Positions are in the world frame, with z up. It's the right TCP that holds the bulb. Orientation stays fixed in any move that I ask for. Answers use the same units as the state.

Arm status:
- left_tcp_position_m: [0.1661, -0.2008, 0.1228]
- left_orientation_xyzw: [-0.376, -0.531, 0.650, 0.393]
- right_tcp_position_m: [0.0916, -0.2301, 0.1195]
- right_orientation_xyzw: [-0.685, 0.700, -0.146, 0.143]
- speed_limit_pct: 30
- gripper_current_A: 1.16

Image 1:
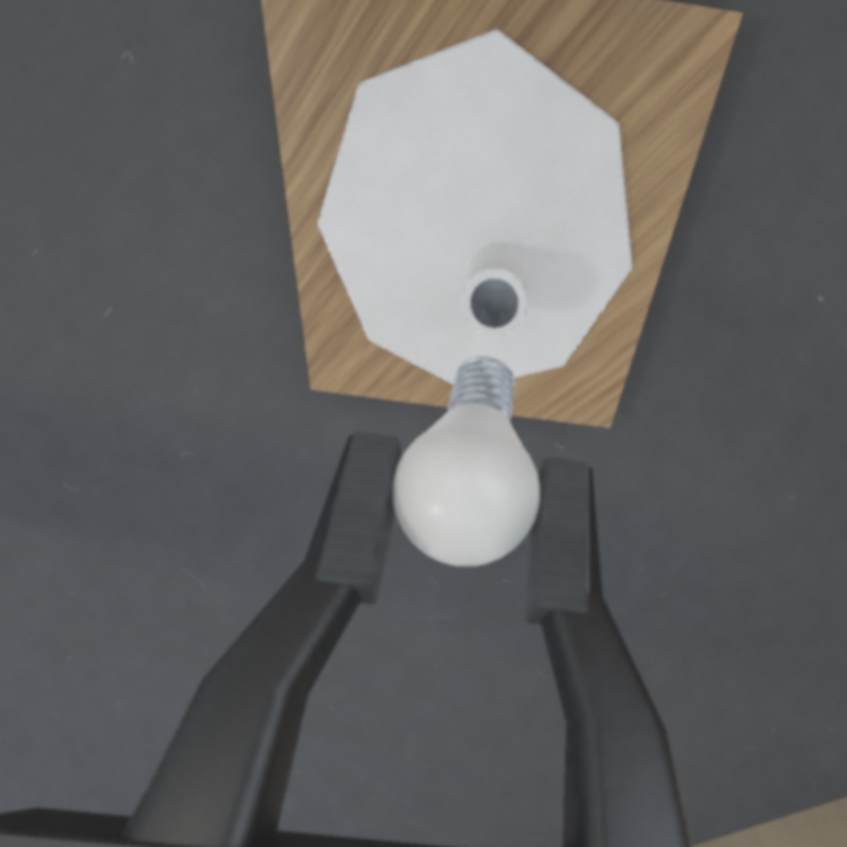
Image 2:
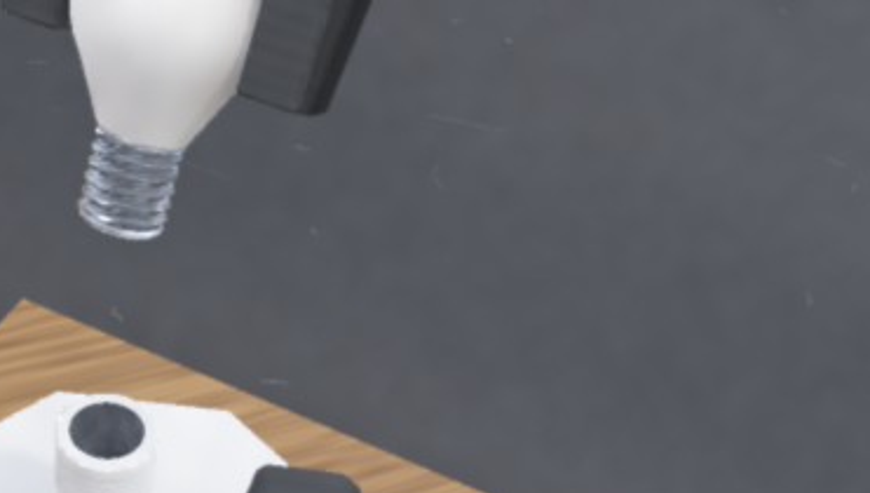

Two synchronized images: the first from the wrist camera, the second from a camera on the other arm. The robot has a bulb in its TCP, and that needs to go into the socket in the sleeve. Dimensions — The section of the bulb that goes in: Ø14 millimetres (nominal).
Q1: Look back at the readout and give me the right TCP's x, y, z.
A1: [0.0916, -0.2301, 0.1195]
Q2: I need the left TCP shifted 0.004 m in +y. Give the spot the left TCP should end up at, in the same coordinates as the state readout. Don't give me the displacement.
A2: [0.1661, -0.1968, 0.1228]
